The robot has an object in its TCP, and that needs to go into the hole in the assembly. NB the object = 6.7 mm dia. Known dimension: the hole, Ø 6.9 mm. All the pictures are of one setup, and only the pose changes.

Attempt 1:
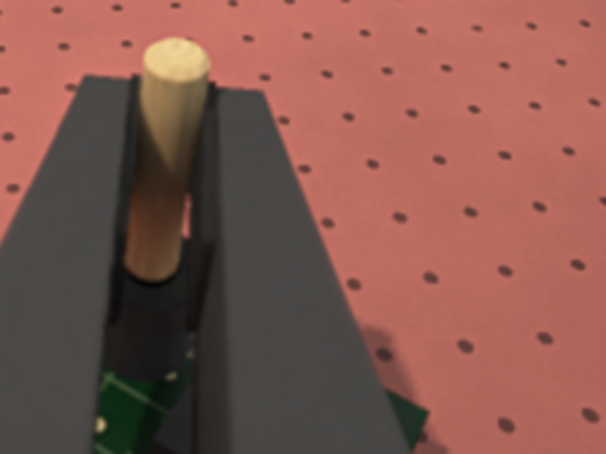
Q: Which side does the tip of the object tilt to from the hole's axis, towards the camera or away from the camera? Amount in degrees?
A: 0°
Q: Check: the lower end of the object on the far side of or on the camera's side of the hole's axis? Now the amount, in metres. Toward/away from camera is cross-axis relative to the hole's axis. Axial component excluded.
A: 0.000 m
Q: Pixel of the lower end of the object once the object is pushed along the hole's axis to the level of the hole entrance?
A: [150, 263]

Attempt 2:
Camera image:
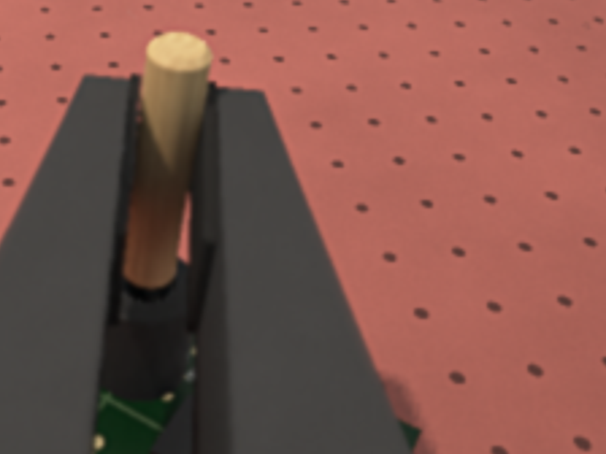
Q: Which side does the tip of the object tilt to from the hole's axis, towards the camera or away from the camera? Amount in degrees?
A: away, 1°
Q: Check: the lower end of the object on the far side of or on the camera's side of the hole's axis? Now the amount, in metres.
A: camera's side, 0.003 m
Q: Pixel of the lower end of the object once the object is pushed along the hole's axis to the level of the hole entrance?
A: [144, 300]

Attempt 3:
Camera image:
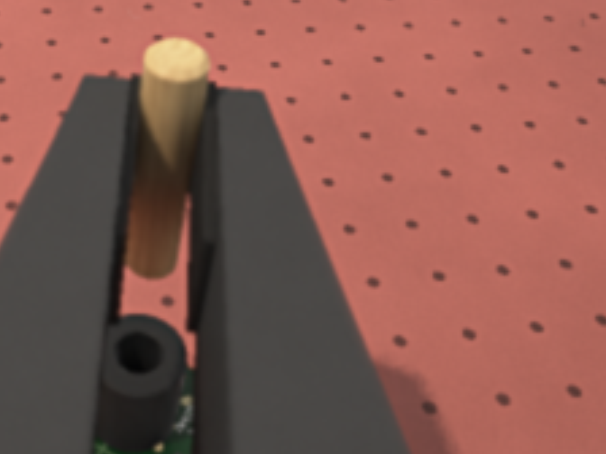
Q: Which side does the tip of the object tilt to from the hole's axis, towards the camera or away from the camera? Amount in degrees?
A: 0°
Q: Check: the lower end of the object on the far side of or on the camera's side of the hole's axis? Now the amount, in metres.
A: 0.000 m
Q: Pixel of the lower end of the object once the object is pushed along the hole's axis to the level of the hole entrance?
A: [139, 351]

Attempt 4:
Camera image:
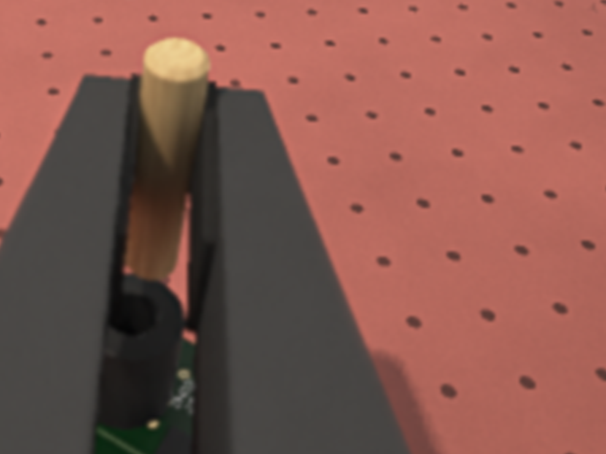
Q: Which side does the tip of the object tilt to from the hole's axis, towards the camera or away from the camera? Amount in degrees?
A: away, 2°
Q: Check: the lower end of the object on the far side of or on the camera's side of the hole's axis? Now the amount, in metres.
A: far side, 0.003 m
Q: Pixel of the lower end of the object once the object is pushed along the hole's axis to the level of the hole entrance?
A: [146, 294]

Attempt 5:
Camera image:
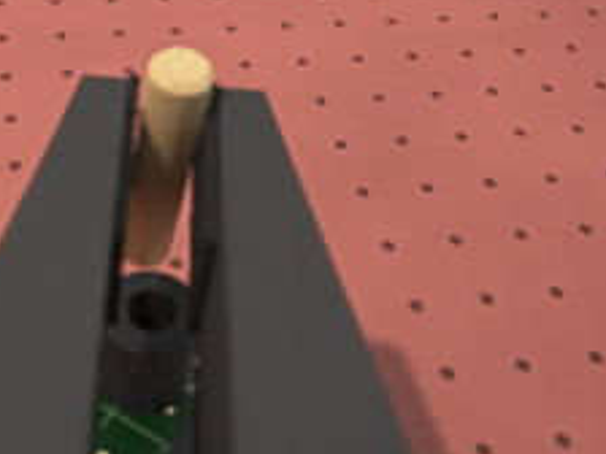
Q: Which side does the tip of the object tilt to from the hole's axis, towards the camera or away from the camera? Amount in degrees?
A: away, 5°
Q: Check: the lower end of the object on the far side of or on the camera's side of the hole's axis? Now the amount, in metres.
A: far side, 0.001 m
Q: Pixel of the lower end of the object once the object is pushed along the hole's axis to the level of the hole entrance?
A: [137, 298]

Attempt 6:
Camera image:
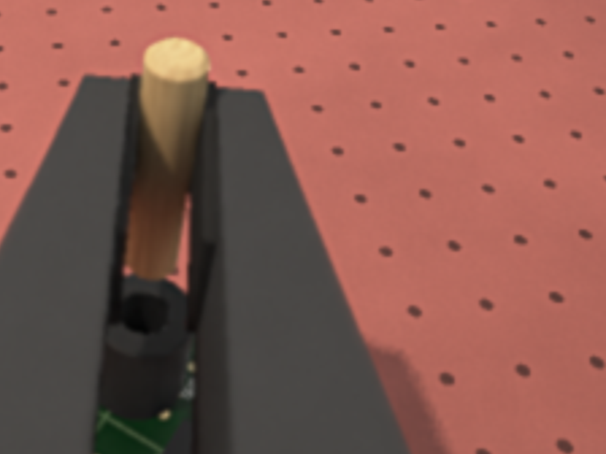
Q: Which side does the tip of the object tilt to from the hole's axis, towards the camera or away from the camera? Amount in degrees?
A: 0°
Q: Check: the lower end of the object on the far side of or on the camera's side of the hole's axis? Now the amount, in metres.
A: 0.000 m
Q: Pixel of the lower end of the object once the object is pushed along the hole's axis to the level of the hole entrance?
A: [144, 312]

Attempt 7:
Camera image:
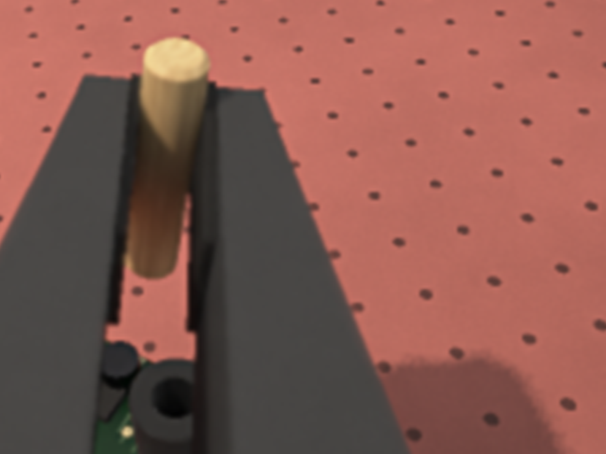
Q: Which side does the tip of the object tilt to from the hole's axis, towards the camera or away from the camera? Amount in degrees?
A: away, 1°
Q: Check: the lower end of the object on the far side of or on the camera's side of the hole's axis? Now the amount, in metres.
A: far side, 0.002 m
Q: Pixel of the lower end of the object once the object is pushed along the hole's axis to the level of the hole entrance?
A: [166, 388]

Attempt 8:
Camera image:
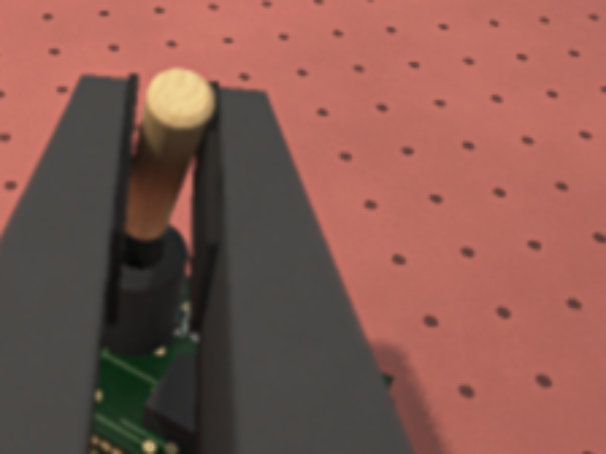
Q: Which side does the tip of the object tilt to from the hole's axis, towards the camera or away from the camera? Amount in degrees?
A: away, 20°
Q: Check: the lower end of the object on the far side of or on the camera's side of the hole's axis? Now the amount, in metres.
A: camera's side, 0.002 m
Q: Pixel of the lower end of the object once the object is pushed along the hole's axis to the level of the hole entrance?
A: [139, 258]
